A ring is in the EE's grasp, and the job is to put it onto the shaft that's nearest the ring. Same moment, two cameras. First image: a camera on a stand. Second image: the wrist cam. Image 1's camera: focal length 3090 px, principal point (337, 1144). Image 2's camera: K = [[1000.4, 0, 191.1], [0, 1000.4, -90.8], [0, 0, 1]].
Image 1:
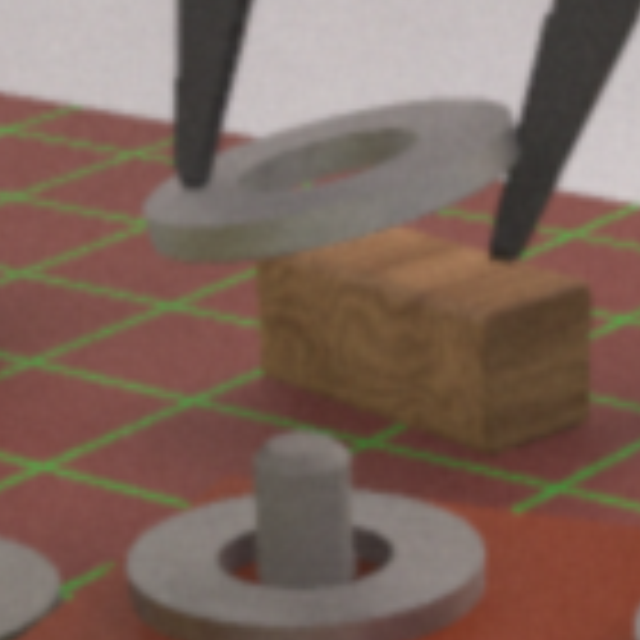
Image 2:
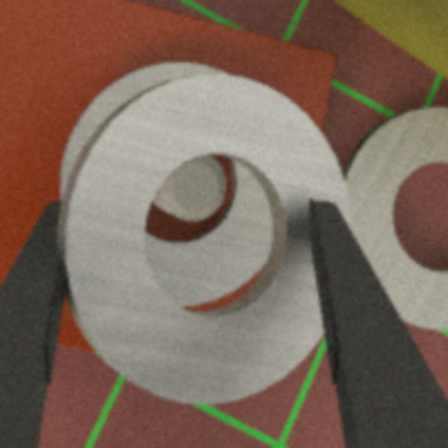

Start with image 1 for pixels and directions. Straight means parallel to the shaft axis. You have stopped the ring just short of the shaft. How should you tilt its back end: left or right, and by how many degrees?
Right, 11.8°
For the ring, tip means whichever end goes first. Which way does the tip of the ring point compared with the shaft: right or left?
Right
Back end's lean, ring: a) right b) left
b
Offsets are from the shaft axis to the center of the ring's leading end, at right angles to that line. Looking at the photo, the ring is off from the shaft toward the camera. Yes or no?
No
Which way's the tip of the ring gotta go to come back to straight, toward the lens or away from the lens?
Away
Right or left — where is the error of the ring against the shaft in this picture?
Right
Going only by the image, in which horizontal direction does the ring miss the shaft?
Rightward
